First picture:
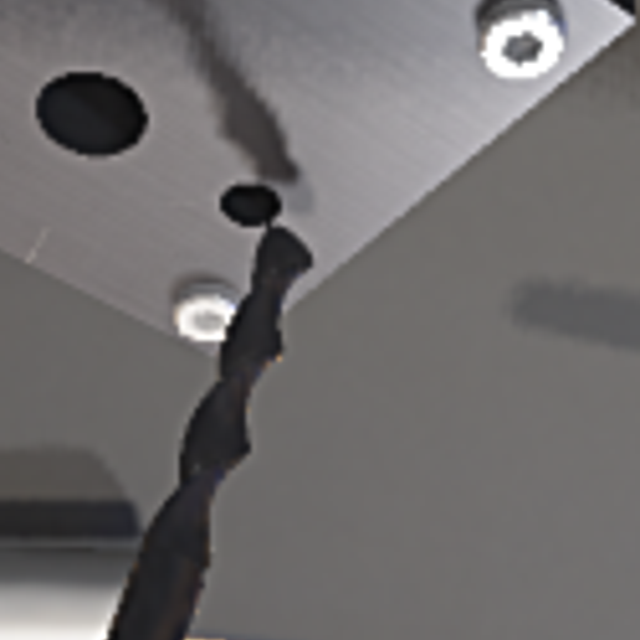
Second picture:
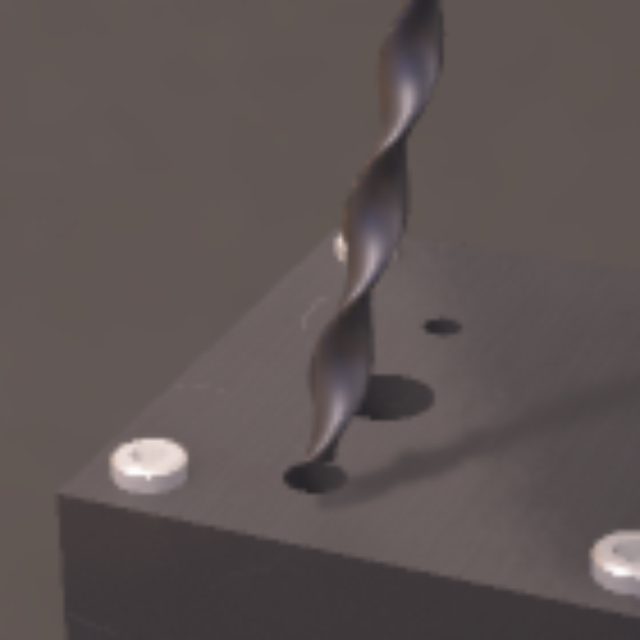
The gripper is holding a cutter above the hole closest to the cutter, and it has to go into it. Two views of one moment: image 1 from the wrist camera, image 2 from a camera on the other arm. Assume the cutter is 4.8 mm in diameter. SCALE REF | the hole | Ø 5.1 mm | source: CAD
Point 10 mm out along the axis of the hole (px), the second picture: (312, 361)
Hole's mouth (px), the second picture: (315, 477)
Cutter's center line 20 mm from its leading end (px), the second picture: (378, 204)
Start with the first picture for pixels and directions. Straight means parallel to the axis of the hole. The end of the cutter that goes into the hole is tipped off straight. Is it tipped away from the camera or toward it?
away
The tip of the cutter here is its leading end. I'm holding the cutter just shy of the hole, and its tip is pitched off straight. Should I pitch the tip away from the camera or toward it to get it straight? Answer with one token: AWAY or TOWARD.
TOWARD
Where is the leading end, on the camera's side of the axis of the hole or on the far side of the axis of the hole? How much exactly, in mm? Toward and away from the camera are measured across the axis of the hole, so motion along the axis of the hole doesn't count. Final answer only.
0 mm
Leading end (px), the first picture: (289, 244)
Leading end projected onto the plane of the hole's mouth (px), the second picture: (321, 498)
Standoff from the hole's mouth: 4 mm
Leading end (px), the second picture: (320, 456)
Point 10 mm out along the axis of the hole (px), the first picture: (242, 303)
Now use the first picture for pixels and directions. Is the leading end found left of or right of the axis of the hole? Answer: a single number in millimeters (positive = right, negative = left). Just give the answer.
3
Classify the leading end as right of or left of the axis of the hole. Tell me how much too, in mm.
3 mm right
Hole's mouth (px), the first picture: (250, 205)
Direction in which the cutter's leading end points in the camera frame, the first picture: [0.23, -0.71, 0.67]
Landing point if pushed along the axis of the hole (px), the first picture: (292, 209)
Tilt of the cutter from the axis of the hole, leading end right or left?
Right
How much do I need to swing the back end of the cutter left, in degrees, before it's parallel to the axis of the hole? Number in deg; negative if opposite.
-9
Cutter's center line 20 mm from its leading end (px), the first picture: (235, 393)
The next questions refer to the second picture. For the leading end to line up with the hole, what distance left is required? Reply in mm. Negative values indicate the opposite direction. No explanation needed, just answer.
0
